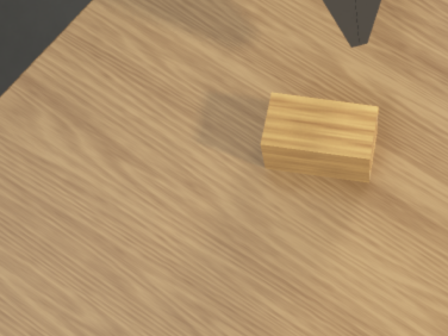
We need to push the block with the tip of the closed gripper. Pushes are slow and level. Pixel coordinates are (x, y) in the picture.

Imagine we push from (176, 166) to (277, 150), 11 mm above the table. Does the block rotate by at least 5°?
No.
